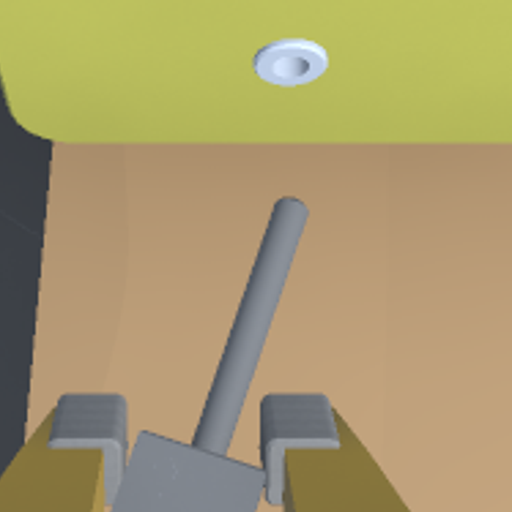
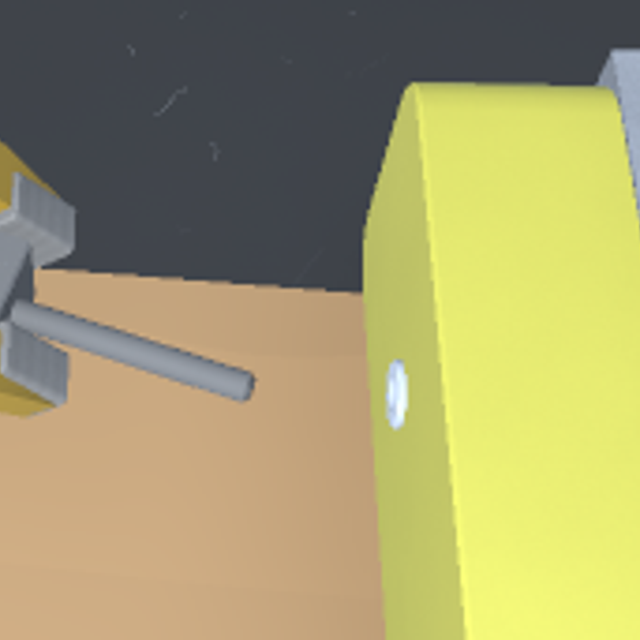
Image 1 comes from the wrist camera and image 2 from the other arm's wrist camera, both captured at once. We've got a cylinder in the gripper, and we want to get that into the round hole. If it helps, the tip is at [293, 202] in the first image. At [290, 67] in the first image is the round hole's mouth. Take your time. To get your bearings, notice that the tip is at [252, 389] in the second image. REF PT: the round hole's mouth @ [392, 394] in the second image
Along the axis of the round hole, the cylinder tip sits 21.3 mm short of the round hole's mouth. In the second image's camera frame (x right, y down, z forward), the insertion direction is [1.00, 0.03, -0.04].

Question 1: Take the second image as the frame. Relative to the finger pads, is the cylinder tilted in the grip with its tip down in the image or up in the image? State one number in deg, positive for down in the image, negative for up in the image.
19

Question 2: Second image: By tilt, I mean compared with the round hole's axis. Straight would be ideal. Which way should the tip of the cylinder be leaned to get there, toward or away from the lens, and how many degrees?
Away from the lens, 9°

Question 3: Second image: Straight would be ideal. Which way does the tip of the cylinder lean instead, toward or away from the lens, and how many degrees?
Toward the lens, 9°

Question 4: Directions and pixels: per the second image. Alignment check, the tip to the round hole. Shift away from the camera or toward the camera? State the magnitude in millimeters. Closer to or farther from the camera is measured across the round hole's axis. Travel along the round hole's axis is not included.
0 mm

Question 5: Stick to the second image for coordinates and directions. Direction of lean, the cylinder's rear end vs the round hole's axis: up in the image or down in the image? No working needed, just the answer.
up
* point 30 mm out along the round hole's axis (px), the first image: [294, 260]
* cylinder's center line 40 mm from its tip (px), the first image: [202, 467]
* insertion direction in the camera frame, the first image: [0.00, -0.97, 0.25]
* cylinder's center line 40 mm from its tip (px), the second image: [11, 311]
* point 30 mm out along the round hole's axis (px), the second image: [195, 387]
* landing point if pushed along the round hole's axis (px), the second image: [392, 394]
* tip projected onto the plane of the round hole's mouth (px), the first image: [290, 67]
